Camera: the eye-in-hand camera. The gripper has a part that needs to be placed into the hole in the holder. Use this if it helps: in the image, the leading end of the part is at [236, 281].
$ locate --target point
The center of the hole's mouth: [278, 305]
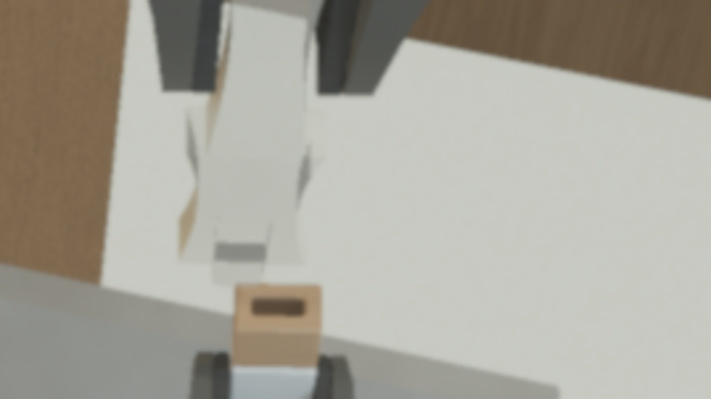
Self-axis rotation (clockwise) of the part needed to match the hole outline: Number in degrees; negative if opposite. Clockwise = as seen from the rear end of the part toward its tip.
+1
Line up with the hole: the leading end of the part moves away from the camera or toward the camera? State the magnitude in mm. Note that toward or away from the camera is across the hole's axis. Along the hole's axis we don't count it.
away, 2.9 mm
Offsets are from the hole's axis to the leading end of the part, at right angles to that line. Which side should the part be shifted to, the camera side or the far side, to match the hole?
The far side, 2.9 mm.
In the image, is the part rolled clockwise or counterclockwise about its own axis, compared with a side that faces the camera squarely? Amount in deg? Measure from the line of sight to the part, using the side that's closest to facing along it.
counterclockwise, 7°
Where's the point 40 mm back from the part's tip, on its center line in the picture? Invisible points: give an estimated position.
[270, 18]
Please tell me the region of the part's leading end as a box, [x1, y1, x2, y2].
[215, 275, 256, 287]
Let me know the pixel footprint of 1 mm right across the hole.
10.3
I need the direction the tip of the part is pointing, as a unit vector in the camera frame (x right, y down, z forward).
[-0.03, 0.36, 0.93]
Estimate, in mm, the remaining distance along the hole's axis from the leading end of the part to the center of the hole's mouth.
10.1 mm
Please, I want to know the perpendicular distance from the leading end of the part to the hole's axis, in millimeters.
5.0 mm
